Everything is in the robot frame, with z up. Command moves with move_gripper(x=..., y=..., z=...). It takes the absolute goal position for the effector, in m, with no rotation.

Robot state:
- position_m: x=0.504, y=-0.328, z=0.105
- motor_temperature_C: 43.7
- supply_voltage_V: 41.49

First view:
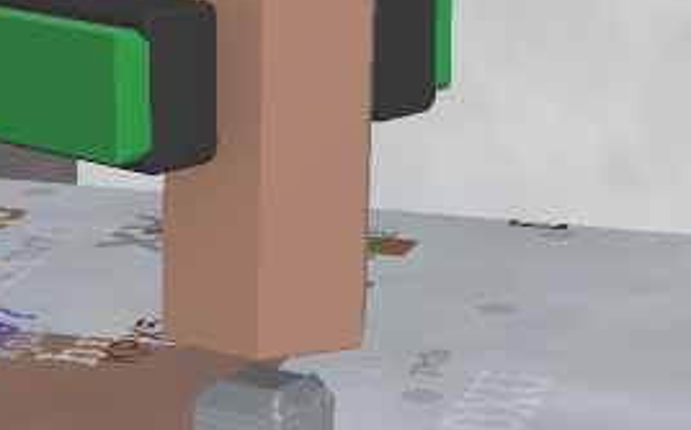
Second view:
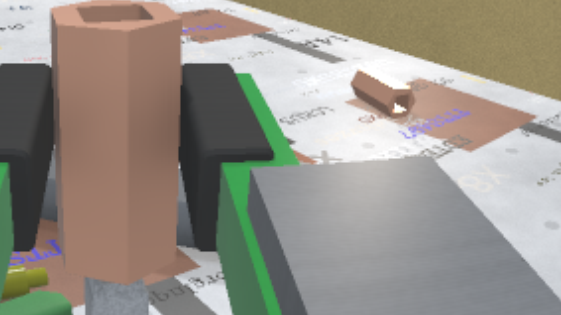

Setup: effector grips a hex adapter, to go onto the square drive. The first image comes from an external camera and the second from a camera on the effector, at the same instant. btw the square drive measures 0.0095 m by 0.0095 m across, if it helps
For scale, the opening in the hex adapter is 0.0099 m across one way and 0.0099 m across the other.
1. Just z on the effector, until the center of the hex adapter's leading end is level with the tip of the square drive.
move_gripper(x=0.504, y=-0.328, z=0.101)
